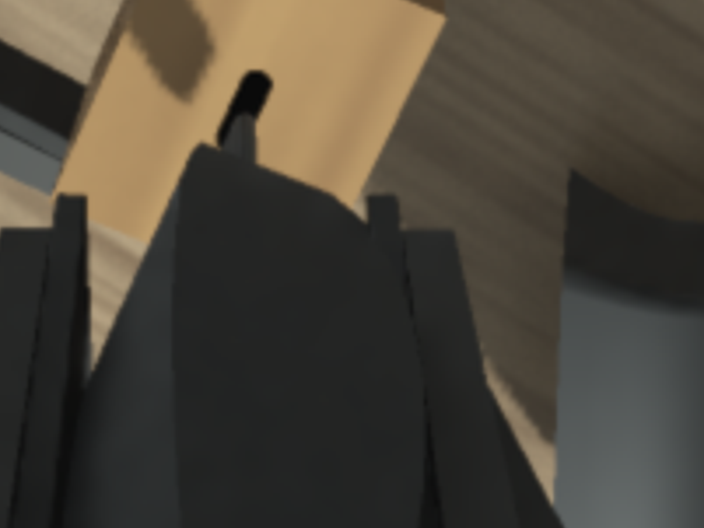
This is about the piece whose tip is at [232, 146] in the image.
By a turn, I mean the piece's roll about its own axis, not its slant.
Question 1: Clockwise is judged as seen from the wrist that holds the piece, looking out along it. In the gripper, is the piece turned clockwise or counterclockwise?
clockwise
